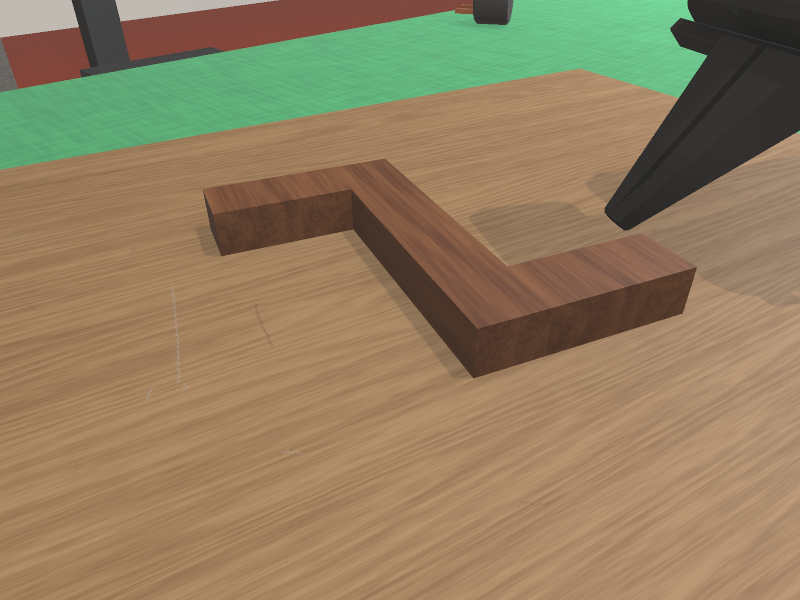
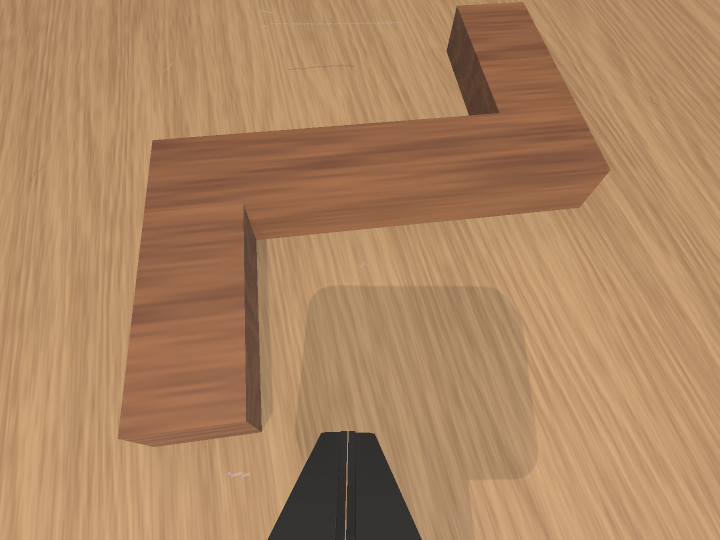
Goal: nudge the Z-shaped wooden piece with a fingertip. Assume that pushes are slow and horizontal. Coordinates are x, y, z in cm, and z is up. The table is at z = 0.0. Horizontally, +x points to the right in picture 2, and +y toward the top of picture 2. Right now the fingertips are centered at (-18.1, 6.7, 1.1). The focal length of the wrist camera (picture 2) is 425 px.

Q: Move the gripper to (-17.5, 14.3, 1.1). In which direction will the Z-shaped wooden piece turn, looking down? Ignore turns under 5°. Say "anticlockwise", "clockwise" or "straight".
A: straight
